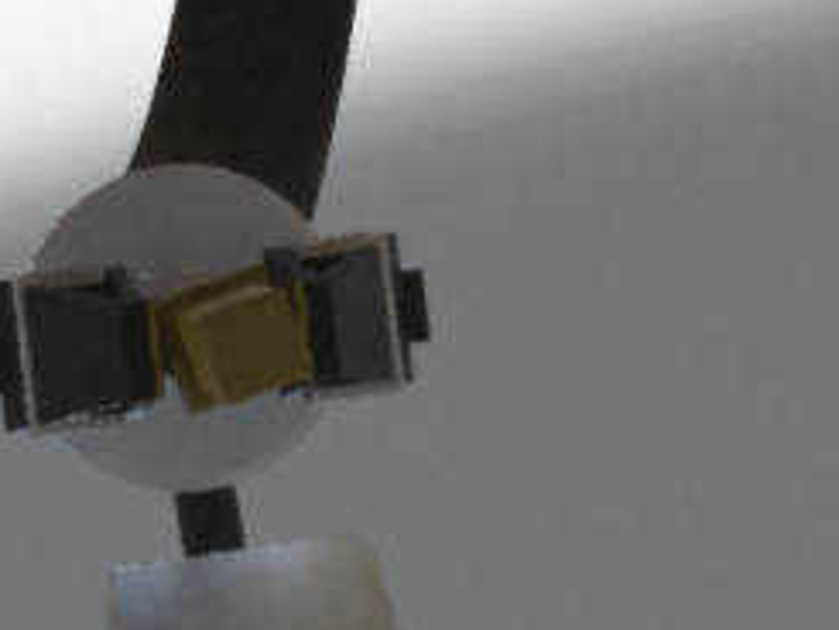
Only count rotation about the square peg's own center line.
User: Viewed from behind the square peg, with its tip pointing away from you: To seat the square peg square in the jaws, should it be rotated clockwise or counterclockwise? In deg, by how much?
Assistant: 14° counterclockwise

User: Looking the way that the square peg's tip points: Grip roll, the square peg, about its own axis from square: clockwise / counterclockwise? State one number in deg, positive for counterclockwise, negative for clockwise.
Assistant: -14

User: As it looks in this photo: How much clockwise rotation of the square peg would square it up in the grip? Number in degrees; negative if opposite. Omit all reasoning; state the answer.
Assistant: +14
